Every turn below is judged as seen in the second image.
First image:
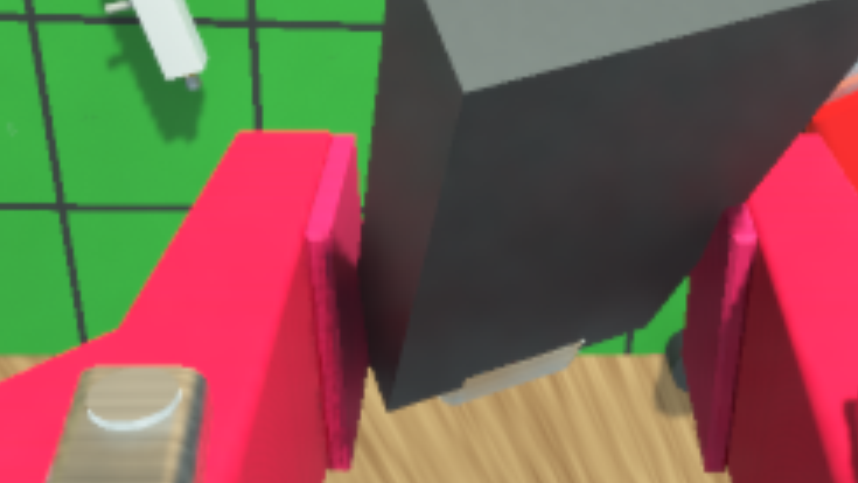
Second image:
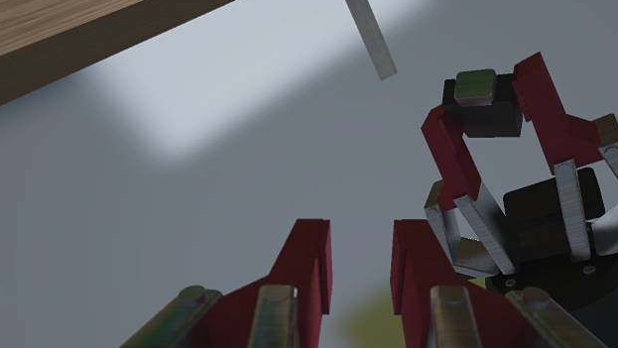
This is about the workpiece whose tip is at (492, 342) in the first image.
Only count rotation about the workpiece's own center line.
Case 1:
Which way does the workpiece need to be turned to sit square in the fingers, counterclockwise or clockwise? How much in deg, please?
22 degrees counterclockwise
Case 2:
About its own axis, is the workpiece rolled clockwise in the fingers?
yes
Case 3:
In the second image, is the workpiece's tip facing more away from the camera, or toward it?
toward
